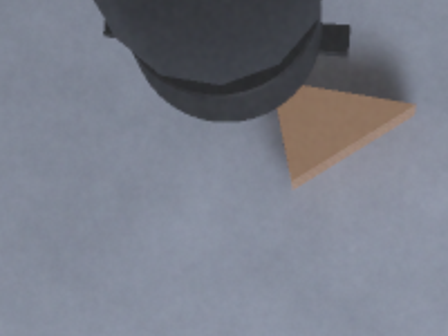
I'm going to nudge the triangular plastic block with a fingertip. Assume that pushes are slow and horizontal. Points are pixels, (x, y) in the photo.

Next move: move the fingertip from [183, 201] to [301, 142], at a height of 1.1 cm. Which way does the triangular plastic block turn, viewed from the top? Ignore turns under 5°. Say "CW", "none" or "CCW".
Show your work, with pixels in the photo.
In the photo, it goes mostly right.
The center of mass is at [326, 127].
The push's line passes through the center of mass.
Pushing right, through the center of mass, slides it with almost no turn.
Answer: none
